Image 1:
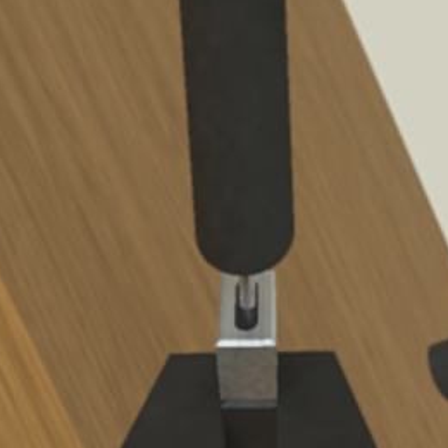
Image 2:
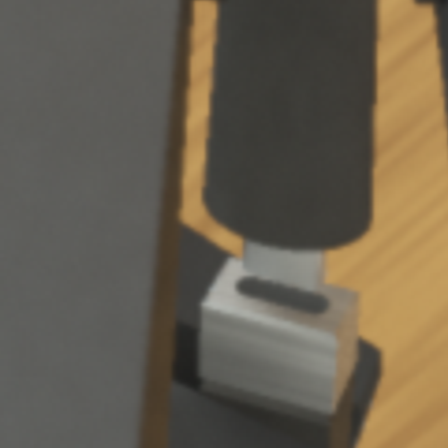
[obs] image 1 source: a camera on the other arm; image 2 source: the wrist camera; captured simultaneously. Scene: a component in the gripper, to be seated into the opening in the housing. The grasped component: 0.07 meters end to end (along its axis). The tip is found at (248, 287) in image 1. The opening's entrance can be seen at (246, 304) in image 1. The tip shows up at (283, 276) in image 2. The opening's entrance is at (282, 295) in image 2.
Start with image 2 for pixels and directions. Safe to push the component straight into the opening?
Yes. It's lined up and straight, so slide it straight in.

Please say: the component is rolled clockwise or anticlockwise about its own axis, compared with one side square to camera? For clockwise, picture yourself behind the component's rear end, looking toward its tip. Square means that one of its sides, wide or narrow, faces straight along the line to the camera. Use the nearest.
Clockwise
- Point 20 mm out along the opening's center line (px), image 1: (236, 119)
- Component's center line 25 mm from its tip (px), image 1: (234, 33)
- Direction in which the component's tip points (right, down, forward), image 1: [0.02, 0.67, 0.74]
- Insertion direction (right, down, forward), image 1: [0.02, 0.67, 0.74]
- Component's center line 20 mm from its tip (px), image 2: (294, 62)
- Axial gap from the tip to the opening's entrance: 2.1 mm
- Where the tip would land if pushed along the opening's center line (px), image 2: (282, 297)
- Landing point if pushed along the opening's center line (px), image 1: (248, 303)
